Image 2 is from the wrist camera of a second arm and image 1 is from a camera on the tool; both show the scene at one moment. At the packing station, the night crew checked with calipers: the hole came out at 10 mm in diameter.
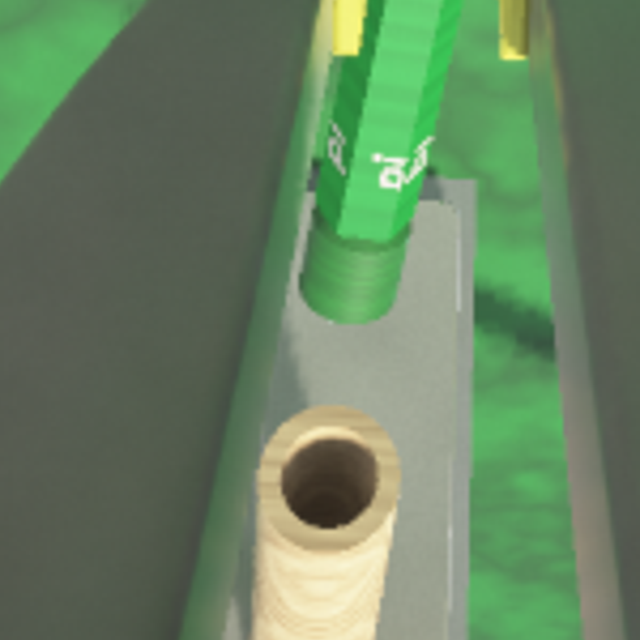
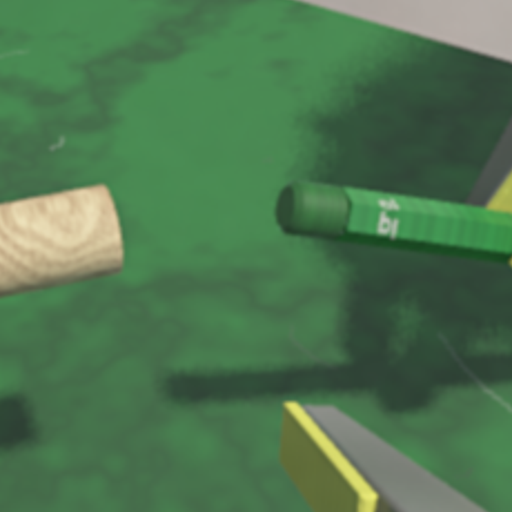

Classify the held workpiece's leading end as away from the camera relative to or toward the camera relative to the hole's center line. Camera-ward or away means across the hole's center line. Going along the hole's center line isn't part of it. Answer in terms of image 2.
Away

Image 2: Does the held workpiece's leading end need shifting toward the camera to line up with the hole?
Yes

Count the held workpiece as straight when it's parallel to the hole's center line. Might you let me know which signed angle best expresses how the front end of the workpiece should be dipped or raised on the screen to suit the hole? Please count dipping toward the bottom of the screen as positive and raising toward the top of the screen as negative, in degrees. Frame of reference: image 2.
+18°

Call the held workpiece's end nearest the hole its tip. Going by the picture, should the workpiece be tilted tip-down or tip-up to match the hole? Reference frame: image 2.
tip-down

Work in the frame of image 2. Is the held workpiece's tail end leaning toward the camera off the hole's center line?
No
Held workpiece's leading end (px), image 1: [345, 295]
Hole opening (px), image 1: [329, 476]
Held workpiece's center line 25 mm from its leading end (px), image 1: [395, 66]
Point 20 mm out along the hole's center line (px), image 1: [340, 378]
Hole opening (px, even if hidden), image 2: [110, 229]
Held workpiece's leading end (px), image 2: [285, 206]
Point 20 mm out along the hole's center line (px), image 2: [229, 206]
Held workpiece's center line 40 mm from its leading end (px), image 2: [491, 235]
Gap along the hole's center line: 2.99 cm
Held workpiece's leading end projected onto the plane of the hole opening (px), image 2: [111, 241]
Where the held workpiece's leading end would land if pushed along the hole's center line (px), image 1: [329, 449]

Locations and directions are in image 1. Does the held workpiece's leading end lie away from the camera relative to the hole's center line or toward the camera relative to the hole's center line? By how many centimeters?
Away, 0.27 cm

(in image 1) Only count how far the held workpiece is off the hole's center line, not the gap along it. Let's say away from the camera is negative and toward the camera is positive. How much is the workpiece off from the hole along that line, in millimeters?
-2.7 mm
